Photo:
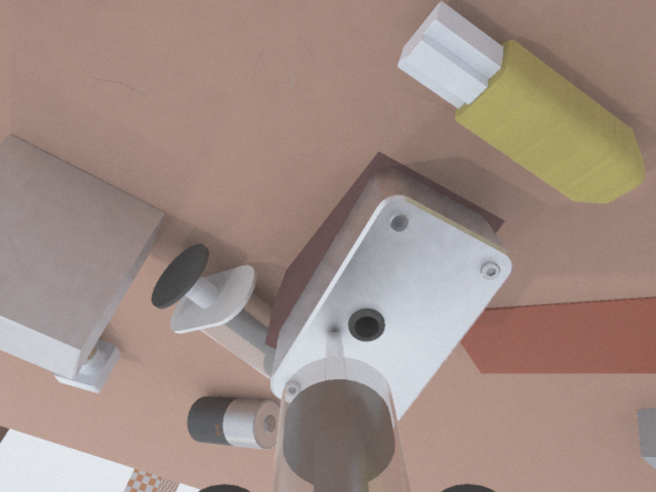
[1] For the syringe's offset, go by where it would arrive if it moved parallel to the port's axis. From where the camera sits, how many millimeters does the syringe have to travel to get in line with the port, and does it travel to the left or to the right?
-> 8 mm, to the right
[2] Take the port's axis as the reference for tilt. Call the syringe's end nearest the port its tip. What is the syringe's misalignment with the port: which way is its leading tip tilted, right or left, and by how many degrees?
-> Left, 2 degrees
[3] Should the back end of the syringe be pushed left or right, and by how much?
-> Left, 2°
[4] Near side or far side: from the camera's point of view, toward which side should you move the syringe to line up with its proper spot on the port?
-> Near side
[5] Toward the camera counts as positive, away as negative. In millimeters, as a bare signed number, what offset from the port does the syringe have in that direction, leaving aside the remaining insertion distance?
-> -3
